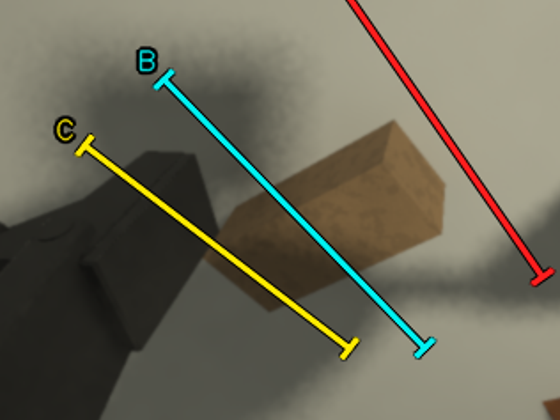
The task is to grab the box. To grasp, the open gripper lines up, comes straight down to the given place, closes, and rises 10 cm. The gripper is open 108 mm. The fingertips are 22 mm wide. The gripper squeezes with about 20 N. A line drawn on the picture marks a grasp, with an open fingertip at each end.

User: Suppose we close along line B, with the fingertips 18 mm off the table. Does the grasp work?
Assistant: Yes.
